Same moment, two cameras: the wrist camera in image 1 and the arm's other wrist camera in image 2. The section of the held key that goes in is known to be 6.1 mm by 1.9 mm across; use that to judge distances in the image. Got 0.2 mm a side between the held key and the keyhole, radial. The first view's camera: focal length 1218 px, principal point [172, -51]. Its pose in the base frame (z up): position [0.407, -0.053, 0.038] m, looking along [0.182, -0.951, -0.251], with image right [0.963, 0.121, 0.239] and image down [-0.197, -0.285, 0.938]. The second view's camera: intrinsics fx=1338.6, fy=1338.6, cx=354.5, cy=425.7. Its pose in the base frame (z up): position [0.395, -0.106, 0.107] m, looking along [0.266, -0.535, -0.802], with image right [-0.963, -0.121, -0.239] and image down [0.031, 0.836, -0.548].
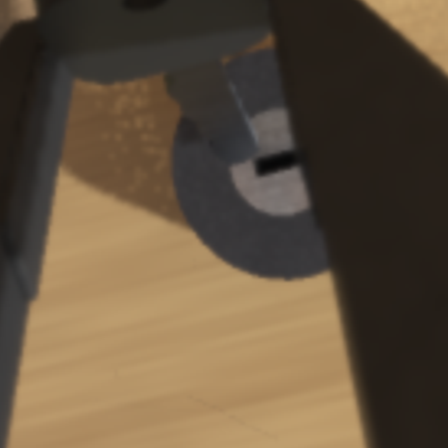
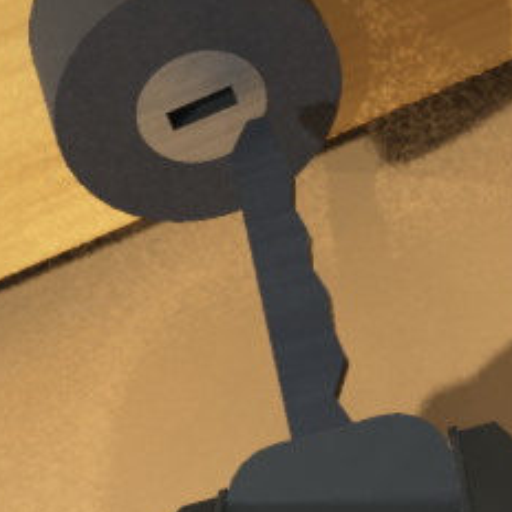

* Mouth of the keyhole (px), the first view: [280, 161]
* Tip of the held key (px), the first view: [236, 156]
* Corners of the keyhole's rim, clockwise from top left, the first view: [252, 159], [304, 144], [309, 164], [256, 178]
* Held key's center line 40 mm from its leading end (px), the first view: [159, 14]
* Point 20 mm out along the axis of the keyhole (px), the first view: [235, 160]
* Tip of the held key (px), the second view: [259, 123]
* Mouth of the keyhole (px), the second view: [202, 108]
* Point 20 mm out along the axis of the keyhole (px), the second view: [261, 253]
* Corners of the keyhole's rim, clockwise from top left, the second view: [165, 113], [230, 84], [238, 103], [173, 131]
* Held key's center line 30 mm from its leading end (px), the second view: [327, 424]
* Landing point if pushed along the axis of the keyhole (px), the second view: [250, 103]
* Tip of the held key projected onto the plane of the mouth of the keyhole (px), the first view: [243, 157]
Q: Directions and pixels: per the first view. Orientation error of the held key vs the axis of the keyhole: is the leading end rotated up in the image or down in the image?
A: Down
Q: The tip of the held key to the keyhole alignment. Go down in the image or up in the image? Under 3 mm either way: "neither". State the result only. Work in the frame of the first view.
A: neither
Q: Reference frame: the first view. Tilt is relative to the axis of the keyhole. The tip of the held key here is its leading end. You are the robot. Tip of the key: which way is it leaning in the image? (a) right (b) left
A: b
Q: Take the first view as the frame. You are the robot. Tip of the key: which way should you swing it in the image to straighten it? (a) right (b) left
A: a
